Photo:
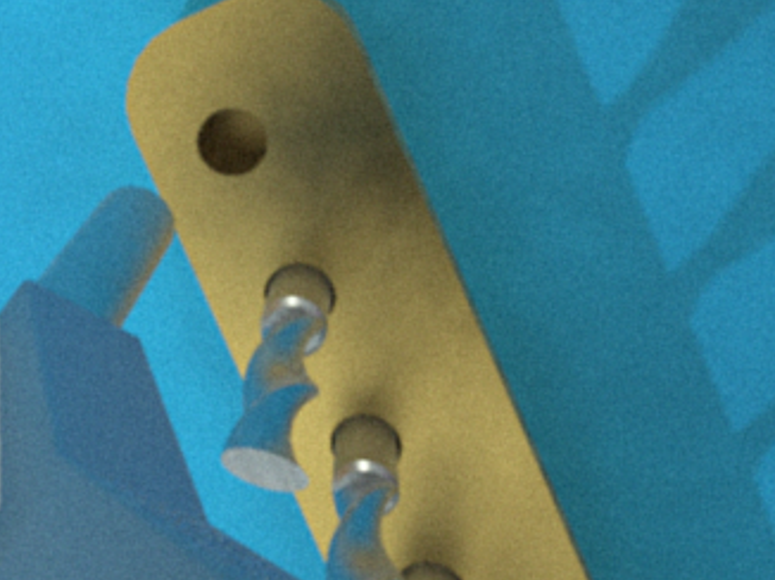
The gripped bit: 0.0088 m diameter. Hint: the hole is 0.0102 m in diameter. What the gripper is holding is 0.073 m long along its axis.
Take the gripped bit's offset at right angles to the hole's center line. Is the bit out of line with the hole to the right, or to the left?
left
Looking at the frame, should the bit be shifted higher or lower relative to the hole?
Higher
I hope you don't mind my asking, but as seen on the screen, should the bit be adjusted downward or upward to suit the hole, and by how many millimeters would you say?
Upward, 1.1 mm
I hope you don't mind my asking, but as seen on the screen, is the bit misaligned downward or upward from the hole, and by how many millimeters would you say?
Downward, 1.1 mm
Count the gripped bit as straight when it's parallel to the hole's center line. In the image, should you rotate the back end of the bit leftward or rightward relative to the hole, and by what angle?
Rightward, 3°
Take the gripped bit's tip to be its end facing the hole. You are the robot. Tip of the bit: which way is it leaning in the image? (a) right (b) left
a
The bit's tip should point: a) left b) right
a
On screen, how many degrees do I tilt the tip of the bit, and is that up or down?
7°, down
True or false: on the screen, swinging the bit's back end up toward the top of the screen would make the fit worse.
False
